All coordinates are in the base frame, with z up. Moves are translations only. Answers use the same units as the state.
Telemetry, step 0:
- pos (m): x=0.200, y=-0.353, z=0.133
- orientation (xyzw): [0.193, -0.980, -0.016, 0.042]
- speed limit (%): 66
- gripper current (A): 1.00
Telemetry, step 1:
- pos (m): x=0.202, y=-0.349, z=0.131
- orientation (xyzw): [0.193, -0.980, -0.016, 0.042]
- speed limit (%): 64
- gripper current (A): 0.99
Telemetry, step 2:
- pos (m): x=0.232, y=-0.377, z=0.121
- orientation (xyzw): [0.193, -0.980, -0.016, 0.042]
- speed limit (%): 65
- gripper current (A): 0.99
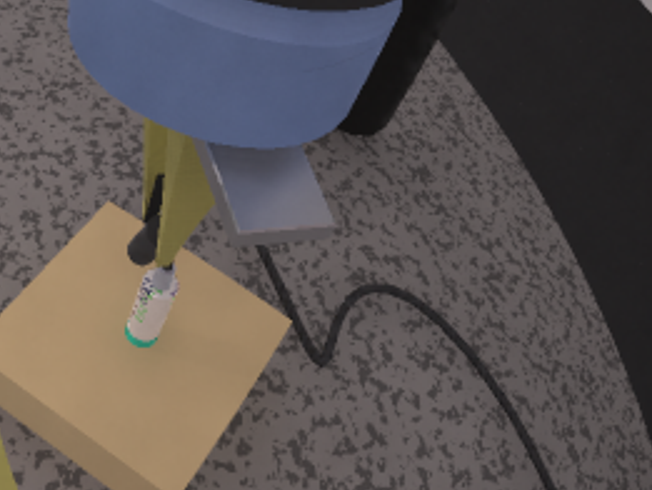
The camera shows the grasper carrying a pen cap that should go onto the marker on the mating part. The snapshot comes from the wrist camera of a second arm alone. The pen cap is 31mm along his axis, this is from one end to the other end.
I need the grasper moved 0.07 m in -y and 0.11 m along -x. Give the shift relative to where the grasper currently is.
x=-0.110, y=-0.070, z=0.000
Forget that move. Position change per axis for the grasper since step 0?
x=0.032, y=-0.024, z=-0.012
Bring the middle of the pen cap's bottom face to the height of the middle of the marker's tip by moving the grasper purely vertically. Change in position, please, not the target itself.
x=0.000, y=0.000, z=-0.004
